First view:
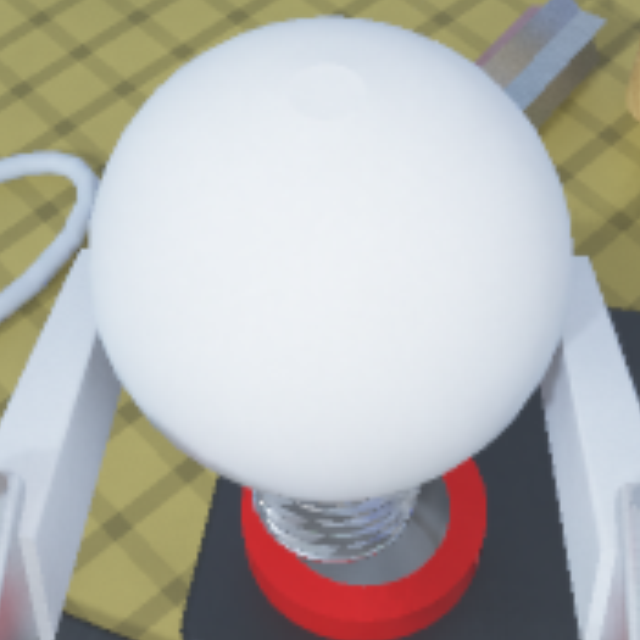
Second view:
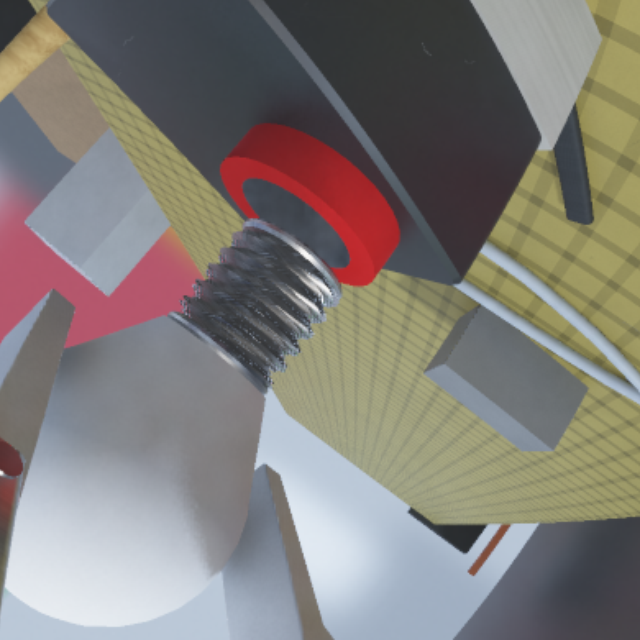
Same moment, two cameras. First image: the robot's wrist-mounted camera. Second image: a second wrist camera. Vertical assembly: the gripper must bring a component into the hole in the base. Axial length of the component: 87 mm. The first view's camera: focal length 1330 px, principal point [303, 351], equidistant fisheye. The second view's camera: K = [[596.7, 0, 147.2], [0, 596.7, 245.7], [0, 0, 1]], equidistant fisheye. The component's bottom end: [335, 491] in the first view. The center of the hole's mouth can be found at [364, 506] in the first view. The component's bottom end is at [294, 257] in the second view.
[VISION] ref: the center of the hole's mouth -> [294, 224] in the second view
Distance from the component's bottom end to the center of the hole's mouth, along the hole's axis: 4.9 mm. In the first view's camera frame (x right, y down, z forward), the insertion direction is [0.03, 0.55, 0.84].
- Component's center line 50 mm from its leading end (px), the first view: [331, 304]
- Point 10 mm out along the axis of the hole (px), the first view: [364, 477]
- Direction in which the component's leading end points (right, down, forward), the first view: [0.03, 0.55, 0.84]
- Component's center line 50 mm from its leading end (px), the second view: [134, 451]
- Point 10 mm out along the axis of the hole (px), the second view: [265, 262]
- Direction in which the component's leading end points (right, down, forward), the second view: [0.65, -0.75, 0.14]
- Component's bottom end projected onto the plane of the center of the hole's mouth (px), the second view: [308, 239]
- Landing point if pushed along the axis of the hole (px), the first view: [335, 505]
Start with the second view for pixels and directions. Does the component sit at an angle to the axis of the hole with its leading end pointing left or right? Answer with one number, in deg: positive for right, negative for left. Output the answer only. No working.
0
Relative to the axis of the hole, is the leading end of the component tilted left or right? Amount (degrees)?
0 degrees
